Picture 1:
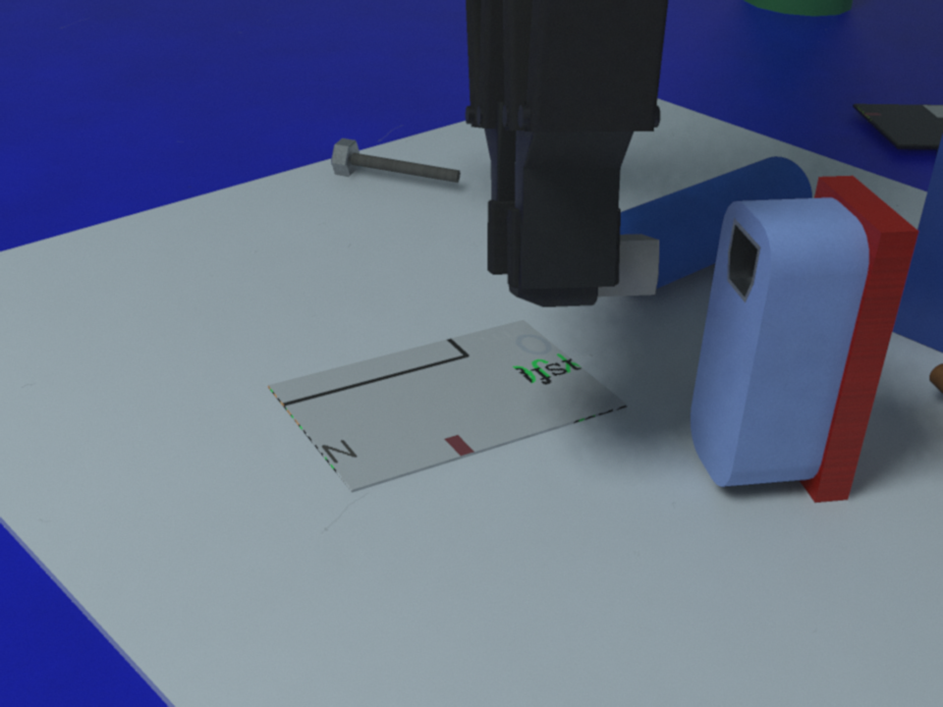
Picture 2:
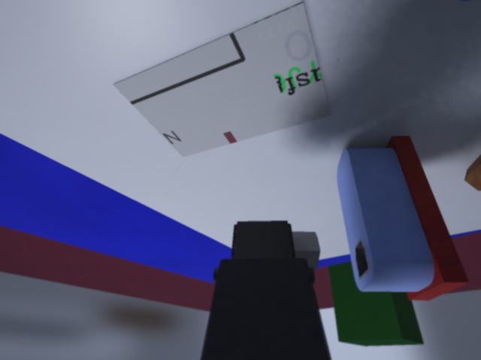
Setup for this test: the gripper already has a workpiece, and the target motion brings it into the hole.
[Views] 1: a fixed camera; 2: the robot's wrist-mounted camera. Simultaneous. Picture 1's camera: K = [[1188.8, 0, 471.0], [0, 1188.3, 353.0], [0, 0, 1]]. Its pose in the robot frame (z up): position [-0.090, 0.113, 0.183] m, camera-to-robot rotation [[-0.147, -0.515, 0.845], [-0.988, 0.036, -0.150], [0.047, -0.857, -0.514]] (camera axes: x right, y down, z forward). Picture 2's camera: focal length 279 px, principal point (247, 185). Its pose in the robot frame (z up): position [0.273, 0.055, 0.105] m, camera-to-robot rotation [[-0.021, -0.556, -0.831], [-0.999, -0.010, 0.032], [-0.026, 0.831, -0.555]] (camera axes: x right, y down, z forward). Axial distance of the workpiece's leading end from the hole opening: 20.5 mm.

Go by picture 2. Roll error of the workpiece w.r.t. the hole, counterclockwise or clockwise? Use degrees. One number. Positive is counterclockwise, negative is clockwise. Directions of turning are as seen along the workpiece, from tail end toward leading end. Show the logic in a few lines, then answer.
Across its leading end, its midline runs from (314, 238) to (318, 261)
Matched to the hole, that would run from (314, 236) to (318, 263)
So it's rolled about 19° counterclockwise
Answer: 19
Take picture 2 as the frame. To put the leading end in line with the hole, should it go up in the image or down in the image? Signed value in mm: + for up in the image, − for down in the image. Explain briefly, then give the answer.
Leading end at (316, 249), hole at (360, 258)
Gap along the axis ≈ 20.5 mm
Pushed straight in, it lands at (363, 249)
Its miss has a component of 8.9 px up in the image
Scale that way ≈ 2.29 px/mm
Offset = 8.9 / 2.29 = 3.9 mm
Answer: -3.9
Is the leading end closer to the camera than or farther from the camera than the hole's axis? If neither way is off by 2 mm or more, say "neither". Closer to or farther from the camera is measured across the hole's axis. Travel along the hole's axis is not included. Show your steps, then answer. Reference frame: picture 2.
Picture 2: leading end at (316, 249), hole at (360, 258)
Picture 1: leading end at (650, 264), hole at (741, 262)
Let g be the gap along the axis, d the offset away from picture 2's camera, and s the offset downward in picture 2
s ≈ -3.9 mm
In picture 2 it looks 18.3 mm out along the axis: 0.95 g + 0.3 d = 18.3
In picture 1 it looks -0.6 mm across the axis (down is positive): 0.74 d - 0.67 s = -0.6
Solving: g = 20.6 mm, d = -4.3 mm
Answer: Closer
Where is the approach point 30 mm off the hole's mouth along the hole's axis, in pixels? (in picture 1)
(619, 268)
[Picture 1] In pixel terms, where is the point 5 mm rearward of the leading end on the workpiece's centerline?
(629, 265)
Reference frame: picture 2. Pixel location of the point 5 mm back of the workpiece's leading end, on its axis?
(305, 249)
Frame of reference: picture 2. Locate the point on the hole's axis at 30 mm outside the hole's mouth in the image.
(294, 258)
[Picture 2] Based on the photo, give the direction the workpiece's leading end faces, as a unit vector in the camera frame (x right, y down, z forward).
[1.00, 0.00, -0.05]
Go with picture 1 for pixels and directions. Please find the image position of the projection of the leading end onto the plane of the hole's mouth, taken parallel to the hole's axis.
(731, 260)
